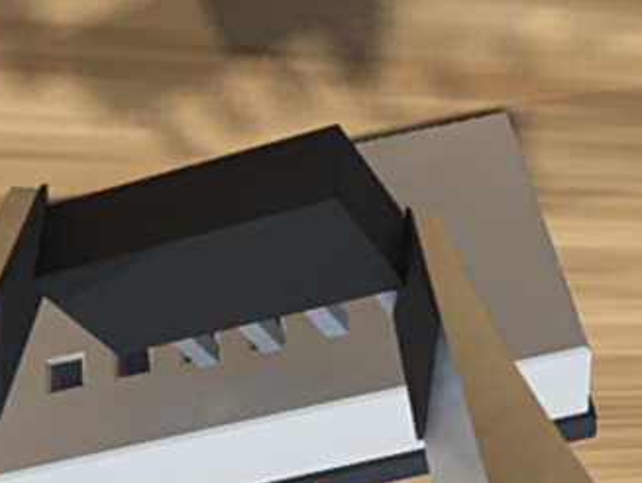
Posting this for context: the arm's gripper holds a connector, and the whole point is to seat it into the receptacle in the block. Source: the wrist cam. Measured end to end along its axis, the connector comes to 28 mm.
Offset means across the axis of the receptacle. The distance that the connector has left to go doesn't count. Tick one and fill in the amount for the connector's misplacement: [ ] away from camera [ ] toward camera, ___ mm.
Toward camera, 8.7 mm
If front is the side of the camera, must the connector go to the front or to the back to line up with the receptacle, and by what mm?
To the back, 8.7 mm.
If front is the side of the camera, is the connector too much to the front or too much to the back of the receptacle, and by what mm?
Too much to the front, 8.7 mm.
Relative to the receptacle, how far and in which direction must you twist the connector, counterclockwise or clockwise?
Twist it 10° counterclockwise.
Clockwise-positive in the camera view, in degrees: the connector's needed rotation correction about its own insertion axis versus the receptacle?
-10°
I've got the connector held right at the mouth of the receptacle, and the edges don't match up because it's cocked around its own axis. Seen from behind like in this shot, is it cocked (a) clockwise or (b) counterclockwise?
a
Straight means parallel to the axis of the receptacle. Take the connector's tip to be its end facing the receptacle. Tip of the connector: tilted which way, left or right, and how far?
17° to the right
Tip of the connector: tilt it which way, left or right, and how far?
17° to the left
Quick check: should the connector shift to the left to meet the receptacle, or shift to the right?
It should shift to the left.
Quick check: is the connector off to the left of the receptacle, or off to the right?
It's off to the right.
